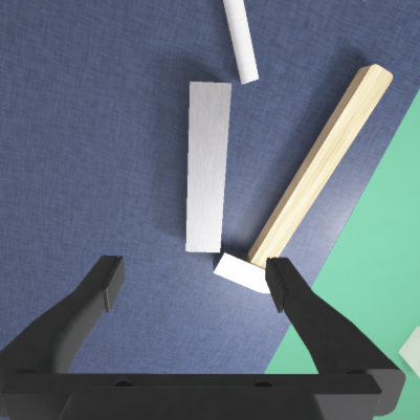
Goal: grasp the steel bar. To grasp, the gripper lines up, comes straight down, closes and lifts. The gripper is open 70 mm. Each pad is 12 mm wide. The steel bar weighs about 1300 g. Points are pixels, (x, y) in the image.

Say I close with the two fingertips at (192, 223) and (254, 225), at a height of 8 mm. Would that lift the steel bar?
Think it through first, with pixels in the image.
Way in: a finger hits the steel bar at (191, 234).
Answer: No
